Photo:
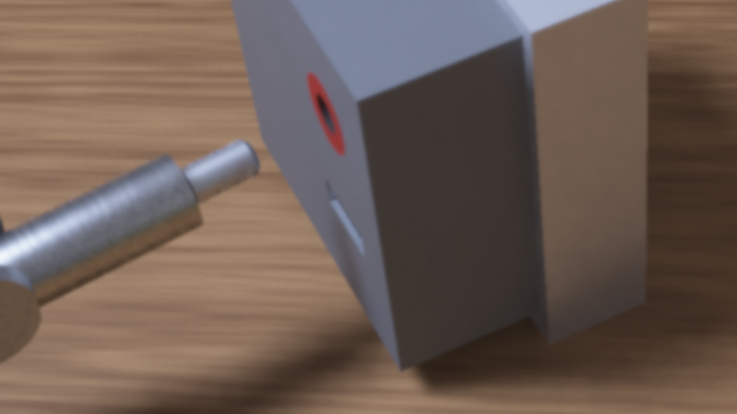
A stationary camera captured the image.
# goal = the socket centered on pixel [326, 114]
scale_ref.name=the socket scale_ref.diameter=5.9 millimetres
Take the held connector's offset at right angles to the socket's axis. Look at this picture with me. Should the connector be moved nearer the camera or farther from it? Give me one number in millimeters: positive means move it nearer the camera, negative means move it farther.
+13.9 mm
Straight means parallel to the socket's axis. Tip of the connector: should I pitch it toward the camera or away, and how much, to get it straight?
Toward, 3.6°
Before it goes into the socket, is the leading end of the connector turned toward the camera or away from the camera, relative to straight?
away
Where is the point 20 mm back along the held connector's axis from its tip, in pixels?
[124, 219]
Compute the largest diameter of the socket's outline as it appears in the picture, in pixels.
45
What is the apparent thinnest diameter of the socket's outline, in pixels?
9
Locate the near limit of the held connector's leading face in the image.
[256, 153]
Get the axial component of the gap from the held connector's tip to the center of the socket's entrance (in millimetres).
8.9
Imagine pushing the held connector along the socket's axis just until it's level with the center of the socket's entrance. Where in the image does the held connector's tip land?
[311, 131]
